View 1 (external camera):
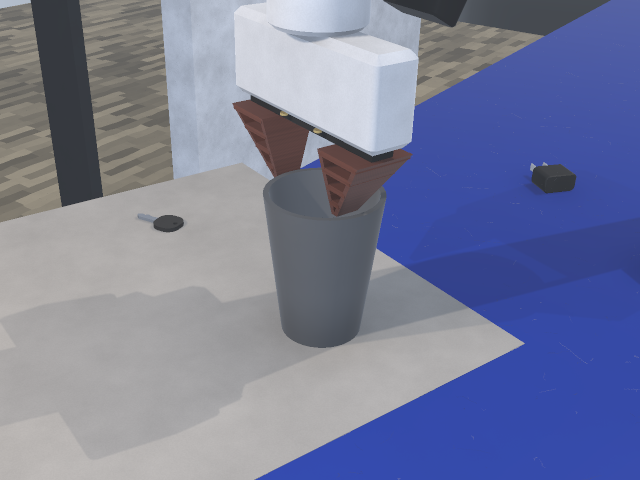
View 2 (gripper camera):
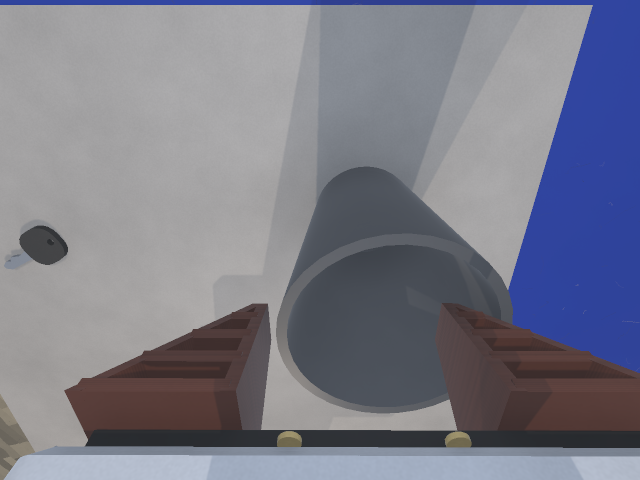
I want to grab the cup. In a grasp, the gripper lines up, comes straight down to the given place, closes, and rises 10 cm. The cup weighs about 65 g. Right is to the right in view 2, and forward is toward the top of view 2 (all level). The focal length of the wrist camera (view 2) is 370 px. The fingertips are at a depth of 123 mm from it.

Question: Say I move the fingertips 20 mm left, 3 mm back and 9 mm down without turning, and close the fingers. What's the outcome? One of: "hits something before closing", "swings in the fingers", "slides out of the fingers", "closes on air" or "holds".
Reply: holds

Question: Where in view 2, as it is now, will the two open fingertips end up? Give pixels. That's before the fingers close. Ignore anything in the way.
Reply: [216, 312] and [372, 312]

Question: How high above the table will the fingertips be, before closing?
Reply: 82 mm

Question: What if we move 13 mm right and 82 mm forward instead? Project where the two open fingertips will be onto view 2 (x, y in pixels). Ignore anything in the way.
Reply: [302, 45] and [549, 43]

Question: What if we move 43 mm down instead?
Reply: [282, 256] and [411, 256]

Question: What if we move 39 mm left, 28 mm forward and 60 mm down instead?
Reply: [195, 180] and [322, 179]

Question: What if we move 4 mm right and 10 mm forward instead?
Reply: [280, 298] and [456, 298]

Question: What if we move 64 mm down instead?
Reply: [286, 233] and [402, 233]

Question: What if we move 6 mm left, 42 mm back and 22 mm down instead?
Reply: [267, 361] and [395, 361]

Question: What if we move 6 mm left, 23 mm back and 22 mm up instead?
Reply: [246, 426] and [427, 426]

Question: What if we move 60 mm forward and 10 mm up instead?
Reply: [247, 151] and [489, 149]
